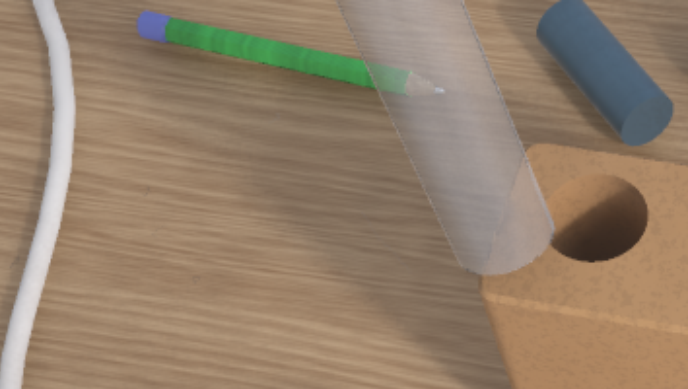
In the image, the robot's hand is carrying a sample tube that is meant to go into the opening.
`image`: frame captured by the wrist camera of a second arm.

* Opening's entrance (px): (595, 217)
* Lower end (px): (507, 244)
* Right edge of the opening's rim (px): (646, 205)
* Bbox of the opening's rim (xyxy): [542, 174, 647, 262]
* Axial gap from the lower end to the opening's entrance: 6.4 mm
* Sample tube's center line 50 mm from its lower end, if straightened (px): (458, 78)
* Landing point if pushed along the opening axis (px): (512, 262)

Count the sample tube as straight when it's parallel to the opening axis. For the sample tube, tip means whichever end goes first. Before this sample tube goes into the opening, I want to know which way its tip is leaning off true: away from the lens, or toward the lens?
Toward the lens

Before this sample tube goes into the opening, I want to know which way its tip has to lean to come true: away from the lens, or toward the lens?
Away from the lens

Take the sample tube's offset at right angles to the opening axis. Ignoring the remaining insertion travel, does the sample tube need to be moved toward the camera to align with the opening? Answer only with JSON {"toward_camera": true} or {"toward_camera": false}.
{"toward_camera": false}

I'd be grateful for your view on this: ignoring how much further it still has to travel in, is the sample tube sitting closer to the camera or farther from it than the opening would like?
closer

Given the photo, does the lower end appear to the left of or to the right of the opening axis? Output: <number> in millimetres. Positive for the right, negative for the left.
-18.6

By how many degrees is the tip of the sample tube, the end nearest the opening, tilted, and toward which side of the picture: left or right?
7° to the right
